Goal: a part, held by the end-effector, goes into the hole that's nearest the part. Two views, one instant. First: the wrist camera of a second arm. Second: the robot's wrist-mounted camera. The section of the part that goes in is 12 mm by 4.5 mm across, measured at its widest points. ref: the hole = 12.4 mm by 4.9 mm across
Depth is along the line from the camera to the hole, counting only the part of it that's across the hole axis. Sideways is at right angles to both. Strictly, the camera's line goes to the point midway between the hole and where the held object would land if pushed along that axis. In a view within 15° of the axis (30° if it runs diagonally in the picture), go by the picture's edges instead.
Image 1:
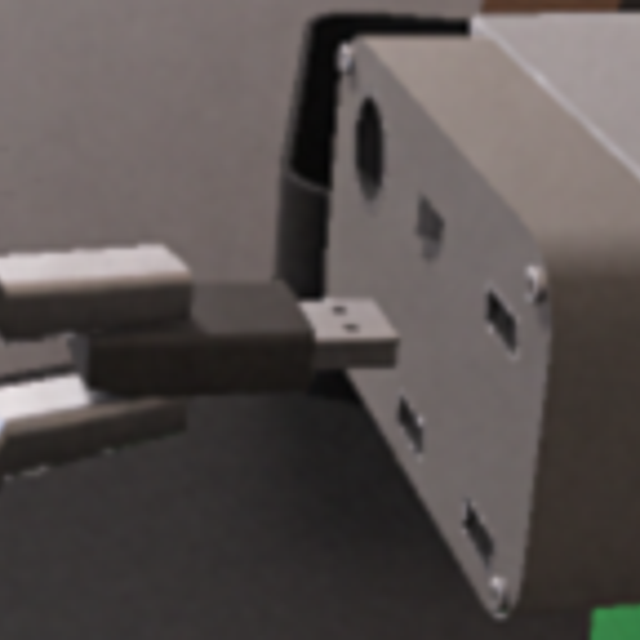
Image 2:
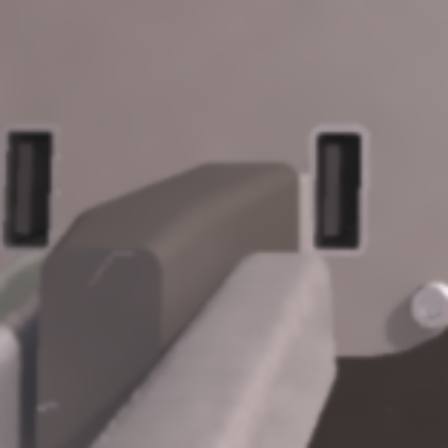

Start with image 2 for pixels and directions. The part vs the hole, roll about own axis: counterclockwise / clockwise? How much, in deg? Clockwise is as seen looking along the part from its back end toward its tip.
0°
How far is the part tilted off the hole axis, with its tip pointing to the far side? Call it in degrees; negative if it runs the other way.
1
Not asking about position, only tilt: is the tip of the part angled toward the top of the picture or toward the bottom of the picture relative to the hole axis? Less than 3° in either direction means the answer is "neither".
neither
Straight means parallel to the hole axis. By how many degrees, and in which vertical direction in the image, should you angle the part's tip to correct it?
2° down
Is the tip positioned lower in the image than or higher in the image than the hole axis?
Lower
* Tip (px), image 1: (384, 333)
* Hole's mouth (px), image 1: (501, 321)
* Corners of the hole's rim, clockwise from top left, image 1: (489, 285), (519, 324), (515, 358), (485, 318)
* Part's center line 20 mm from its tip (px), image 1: (237, 337)
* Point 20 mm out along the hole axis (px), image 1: (359, 328)
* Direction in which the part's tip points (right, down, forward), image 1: [0.95, -0.01, 0.31]
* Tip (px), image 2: (286, 238)
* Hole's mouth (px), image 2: (338, 191)
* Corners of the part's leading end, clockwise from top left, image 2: (263, 174), (312, 173), (310, 302), (261, 303)
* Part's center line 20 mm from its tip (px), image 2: (213, 287)
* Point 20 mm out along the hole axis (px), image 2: (277, 221)
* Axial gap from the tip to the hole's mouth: 17 mm
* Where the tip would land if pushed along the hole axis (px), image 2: (337, 210)
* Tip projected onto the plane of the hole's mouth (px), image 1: (506, 327)
